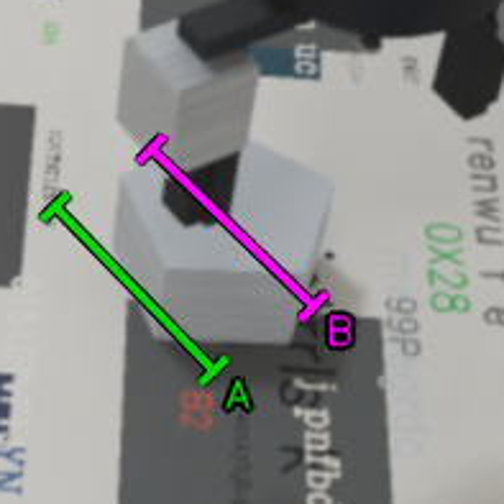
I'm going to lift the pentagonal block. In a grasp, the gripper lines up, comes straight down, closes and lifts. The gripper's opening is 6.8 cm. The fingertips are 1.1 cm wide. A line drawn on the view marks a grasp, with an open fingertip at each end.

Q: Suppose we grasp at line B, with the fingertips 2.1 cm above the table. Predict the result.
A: It's held firmly, and lifts cleanly.
